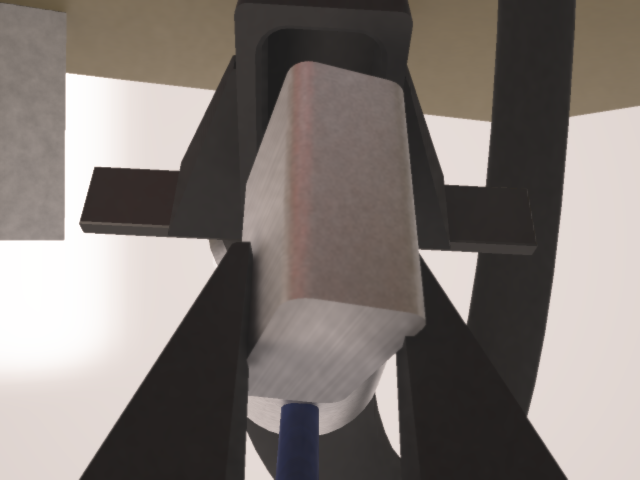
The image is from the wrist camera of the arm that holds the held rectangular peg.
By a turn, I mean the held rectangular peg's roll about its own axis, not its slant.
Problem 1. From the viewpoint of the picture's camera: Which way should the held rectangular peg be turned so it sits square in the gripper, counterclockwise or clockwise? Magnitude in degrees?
Counterclockwise, 18°
